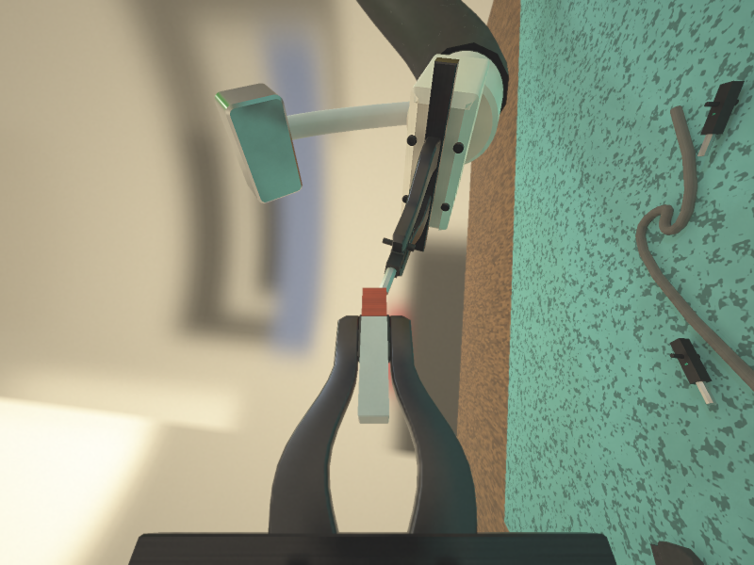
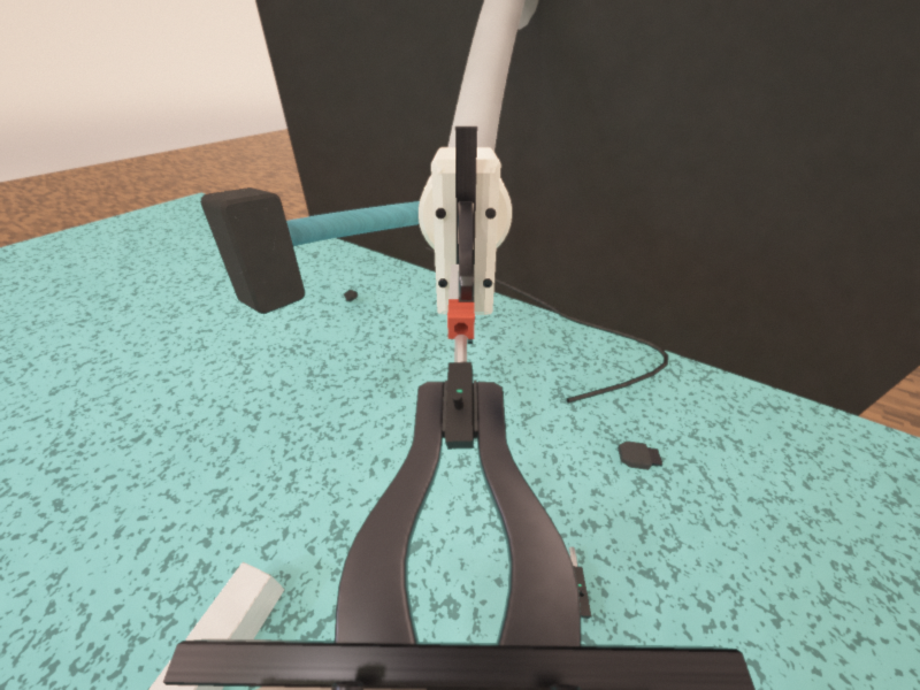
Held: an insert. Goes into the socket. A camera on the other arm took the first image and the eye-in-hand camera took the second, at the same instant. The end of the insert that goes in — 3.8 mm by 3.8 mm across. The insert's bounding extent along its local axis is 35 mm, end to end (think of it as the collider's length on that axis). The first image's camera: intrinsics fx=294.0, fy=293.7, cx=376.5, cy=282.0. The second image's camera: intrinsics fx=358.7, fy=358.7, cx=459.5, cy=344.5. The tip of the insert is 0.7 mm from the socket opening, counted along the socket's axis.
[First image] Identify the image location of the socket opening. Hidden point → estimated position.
(374, 293)

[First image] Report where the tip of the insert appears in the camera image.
(382, 292)

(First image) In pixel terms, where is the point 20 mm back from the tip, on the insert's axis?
(398, 254)

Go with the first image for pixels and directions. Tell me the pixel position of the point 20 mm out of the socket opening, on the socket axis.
(374, 253)

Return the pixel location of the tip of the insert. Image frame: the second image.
(461, 338)

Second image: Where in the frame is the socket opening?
(461, 328)

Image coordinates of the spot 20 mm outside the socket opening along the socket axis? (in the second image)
(460, 367)

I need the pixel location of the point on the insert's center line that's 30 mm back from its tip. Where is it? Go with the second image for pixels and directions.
(460, 427)

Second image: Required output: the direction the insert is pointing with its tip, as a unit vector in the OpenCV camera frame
[0.01, -0.79, 0.61]

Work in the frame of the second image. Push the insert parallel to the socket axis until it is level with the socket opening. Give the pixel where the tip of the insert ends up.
(461, 337)

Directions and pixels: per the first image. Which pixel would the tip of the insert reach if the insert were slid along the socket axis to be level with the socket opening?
(383, 293)

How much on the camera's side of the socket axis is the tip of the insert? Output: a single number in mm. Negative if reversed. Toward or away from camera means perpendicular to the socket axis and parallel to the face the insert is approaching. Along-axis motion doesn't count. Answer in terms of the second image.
-3

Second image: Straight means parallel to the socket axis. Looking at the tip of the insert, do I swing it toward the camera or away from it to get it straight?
Away

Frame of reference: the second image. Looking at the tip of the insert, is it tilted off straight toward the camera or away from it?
Toward

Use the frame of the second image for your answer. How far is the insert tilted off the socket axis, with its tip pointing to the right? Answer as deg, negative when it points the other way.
0

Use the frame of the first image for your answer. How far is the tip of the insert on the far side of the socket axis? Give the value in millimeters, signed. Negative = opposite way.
0
